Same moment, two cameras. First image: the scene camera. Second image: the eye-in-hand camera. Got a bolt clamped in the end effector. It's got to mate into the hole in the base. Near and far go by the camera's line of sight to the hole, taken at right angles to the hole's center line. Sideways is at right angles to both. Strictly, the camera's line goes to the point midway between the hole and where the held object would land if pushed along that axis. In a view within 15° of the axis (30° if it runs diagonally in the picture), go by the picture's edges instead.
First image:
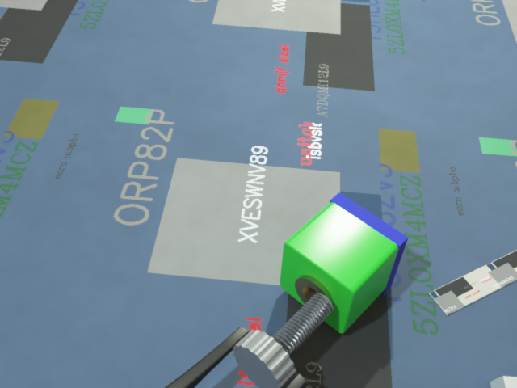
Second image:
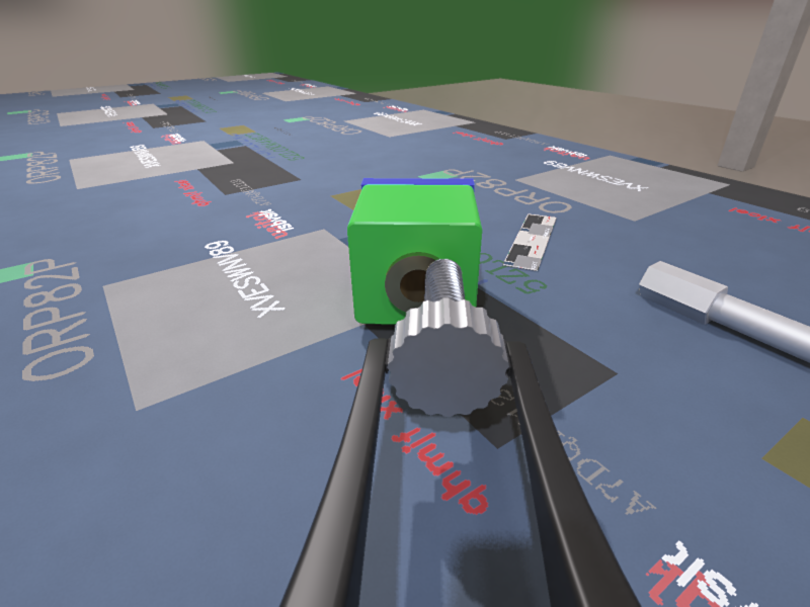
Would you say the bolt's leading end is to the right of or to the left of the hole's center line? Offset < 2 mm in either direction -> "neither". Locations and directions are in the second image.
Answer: Right
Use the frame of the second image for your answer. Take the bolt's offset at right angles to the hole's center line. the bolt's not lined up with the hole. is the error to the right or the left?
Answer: to the right
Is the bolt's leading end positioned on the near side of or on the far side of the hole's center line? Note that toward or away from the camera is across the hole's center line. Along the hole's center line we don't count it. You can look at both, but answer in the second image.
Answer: Near side
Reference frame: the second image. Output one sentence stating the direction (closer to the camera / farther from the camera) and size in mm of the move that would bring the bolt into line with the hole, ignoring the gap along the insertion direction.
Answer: Move it 7 mm farther from the camera.
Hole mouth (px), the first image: (312, 296)
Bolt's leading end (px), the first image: (324, 302)
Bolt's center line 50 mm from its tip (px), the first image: (273, 353)
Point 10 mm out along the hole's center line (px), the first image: (302, 305)
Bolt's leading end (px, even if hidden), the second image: (443, 274)
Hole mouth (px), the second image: (418, 286)
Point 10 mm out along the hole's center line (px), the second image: (418, 297)
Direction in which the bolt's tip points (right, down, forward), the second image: [0.05, -0.53, 0.84]
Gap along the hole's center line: 2 mm
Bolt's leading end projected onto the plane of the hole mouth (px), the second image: (443, 271)
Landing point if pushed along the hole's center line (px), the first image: (326, 300)
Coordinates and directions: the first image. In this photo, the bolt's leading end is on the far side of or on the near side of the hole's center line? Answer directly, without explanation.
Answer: Near side
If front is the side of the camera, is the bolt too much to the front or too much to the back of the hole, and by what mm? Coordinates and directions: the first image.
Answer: Too much to the front, 11 mm.
